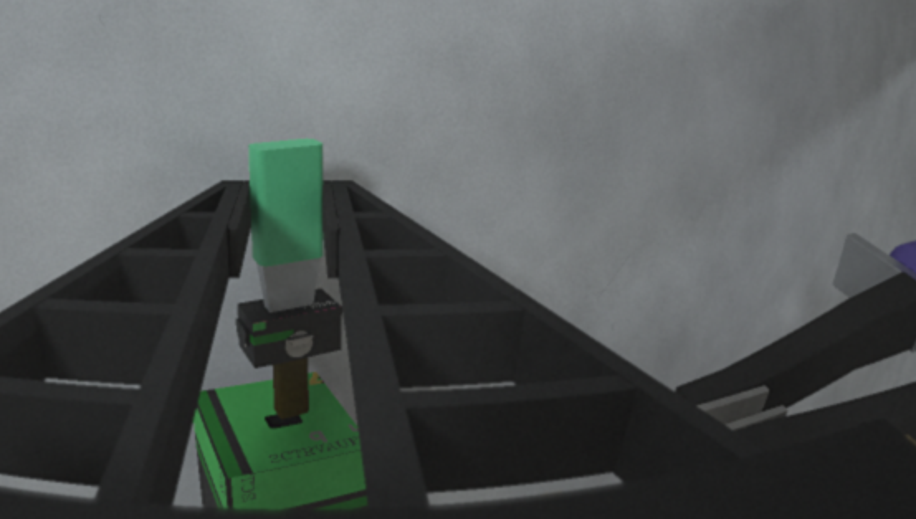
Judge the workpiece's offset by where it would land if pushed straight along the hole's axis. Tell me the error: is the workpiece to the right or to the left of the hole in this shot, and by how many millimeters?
To the right, 2.0 millimeters
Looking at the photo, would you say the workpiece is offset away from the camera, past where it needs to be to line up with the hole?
Yes
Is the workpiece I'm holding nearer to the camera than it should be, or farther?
It's farther than it should be.
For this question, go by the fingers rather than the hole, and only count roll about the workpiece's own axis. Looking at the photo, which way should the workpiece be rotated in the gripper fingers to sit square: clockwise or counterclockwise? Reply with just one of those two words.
clockwise
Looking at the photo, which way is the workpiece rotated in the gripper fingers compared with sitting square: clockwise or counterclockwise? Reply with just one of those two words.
counterclockwise
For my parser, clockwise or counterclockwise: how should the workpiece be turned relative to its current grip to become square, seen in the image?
clockwise
